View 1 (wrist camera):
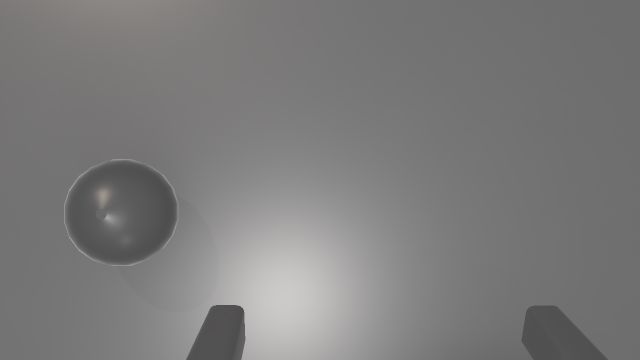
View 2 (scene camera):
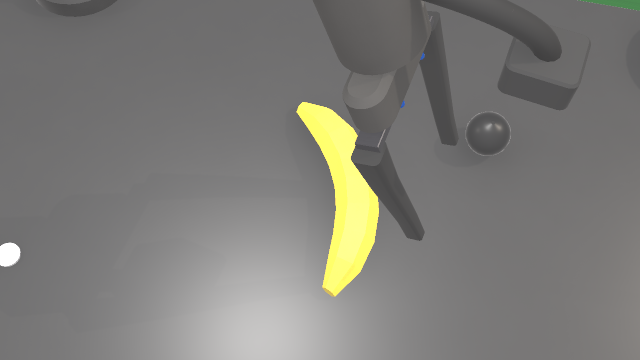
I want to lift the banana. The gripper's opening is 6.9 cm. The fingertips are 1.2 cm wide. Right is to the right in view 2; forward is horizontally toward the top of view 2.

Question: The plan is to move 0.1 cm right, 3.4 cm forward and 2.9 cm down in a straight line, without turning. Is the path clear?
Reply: Yes.
